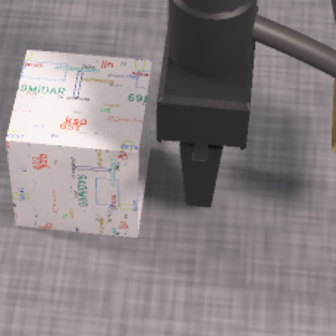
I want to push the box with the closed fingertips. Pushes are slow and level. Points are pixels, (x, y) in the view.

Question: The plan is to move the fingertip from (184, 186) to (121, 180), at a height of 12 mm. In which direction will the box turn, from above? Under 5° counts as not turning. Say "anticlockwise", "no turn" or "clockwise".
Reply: no turn
